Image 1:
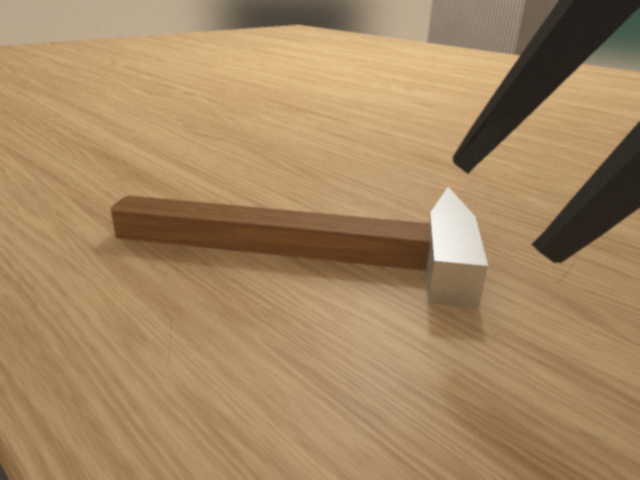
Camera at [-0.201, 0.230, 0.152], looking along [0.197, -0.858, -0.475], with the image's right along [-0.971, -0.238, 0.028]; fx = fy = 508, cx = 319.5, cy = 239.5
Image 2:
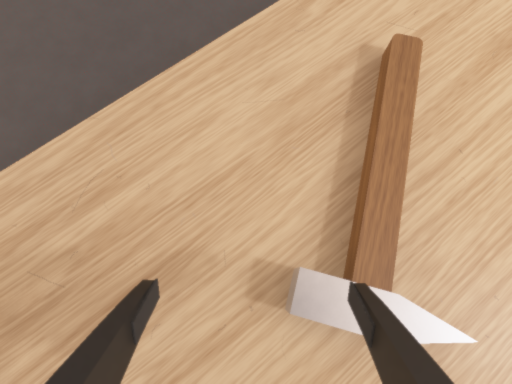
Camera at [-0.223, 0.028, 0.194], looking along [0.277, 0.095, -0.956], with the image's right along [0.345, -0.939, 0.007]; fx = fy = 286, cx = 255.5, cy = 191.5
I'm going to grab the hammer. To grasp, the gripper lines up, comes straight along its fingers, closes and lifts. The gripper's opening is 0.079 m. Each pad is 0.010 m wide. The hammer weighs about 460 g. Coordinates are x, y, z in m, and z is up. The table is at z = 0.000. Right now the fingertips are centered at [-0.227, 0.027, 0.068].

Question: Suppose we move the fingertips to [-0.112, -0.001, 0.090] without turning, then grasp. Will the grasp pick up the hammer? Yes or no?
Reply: No
